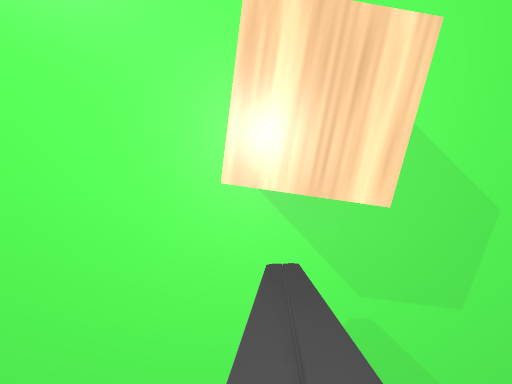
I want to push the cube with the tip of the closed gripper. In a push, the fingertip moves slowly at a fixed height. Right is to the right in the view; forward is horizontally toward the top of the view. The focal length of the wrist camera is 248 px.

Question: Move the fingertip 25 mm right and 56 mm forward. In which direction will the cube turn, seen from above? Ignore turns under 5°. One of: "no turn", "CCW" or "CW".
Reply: CCW

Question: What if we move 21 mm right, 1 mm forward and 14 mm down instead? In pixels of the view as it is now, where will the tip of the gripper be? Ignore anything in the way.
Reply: (322, 252)

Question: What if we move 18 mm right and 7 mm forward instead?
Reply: (325, 253)

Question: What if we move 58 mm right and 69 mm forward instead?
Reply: (451, 91)

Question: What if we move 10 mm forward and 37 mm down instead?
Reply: (274, 217)

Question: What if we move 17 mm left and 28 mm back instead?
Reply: (241, 327)
